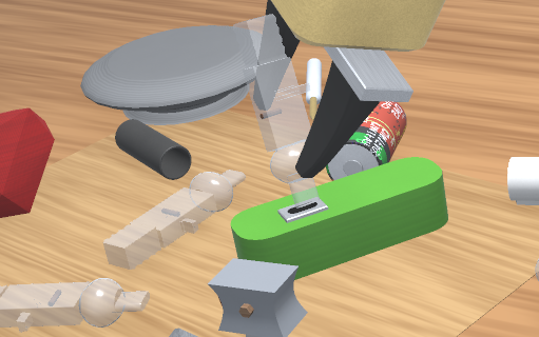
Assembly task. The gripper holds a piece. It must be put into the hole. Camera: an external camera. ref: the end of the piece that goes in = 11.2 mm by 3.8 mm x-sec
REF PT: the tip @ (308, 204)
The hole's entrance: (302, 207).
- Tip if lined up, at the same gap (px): (301, 202)

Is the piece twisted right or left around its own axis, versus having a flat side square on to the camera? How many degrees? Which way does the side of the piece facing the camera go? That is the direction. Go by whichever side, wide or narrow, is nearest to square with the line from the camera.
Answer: Right, 32 degrees

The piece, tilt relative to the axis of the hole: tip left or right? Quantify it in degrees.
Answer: Right, 6 degrees

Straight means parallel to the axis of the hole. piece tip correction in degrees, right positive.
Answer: -6

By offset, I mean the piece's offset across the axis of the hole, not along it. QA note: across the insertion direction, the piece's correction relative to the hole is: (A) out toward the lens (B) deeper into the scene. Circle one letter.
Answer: B

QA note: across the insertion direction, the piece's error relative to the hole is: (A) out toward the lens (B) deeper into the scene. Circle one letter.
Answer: A

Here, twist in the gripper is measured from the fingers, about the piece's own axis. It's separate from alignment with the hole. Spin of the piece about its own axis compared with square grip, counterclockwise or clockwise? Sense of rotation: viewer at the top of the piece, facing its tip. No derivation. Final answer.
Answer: Counterclockwise
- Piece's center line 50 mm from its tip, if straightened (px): (286, 91)
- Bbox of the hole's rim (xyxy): [287, 201, 317, 213]

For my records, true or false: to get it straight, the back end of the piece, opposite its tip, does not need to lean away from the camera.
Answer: True

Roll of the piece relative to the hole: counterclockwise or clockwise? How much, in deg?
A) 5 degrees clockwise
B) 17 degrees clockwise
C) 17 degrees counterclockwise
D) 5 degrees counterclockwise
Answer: C
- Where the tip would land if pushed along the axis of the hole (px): (308, 208)

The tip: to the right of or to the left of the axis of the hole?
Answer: Right

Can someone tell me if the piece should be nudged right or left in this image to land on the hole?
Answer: It should be nudged left.
